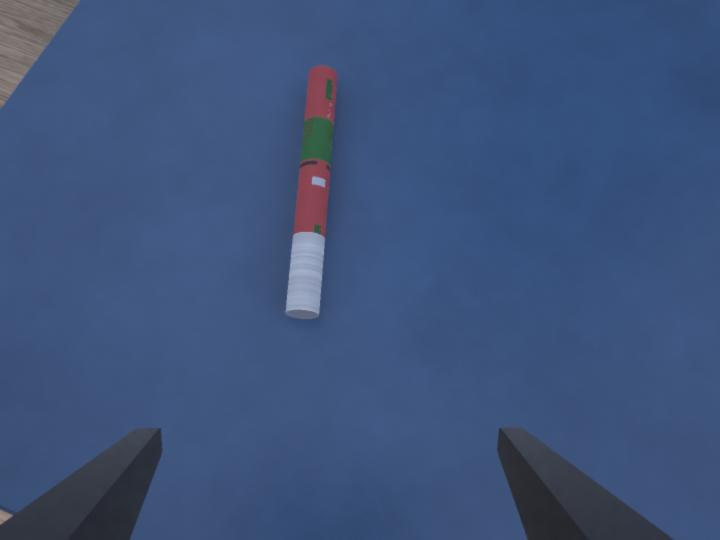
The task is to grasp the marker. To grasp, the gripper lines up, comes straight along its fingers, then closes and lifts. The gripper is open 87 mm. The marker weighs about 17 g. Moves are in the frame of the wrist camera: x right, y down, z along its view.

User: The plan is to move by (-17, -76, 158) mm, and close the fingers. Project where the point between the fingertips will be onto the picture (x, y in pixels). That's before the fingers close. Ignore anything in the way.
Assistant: (312, 206)

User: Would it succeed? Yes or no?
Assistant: Yes
